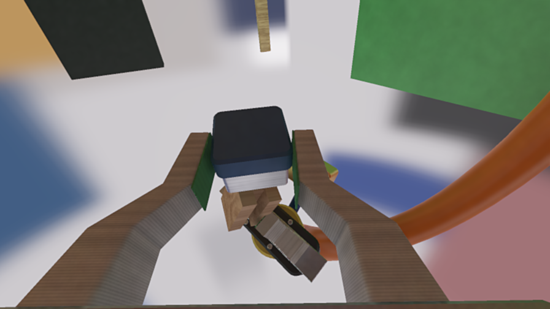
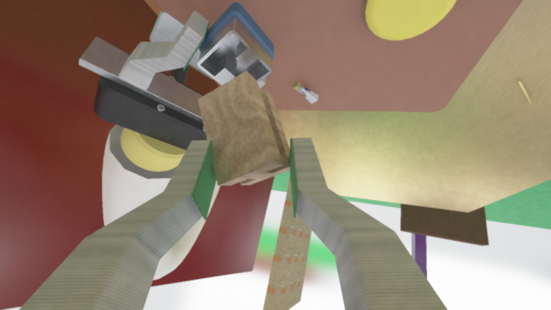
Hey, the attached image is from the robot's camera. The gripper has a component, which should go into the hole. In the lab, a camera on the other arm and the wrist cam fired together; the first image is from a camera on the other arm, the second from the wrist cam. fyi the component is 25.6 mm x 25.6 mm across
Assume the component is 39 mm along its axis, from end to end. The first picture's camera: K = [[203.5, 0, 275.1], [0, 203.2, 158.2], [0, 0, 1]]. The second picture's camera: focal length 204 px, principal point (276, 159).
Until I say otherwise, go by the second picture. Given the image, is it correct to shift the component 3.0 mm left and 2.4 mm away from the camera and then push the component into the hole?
No. Swing the component's tail end 19.5° left and 11.6° towards the camera, pivoting on its tip. Twist it 12.4° counterclockwise, as seen from its tail end. Then make that move, and push it straight in.

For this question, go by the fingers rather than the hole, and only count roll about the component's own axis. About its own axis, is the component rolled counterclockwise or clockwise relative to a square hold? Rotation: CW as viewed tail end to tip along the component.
counterclockwise

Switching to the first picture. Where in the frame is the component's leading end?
(257, 184)

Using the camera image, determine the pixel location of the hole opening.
(255, 164)

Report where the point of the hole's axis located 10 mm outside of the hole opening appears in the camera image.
(257, 176)

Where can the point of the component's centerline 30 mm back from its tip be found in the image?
(244, 205)

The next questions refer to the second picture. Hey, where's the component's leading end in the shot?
(237, 97)

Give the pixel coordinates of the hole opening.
(235, 68)

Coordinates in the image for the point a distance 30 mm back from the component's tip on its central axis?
(254, 156)

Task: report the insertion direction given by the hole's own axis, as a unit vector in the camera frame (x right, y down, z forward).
[-0.02, -0.87, 0.50]

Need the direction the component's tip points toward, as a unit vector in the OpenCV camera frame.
[-0.29, -0.93, 0.22]

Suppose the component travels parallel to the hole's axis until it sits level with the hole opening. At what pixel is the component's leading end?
(241, 65)

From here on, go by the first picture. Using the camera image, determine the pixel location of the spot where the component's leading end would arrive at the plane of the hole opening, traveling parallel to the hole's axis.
(252, 159)

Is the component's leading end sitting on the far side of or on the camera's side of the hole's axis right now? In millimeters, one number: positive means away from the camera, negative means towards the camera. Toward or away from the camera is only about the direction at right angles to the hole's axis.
3.8

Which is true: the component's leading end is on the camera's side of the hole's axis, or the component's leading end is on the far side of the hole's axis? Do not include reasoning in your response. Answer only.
far side
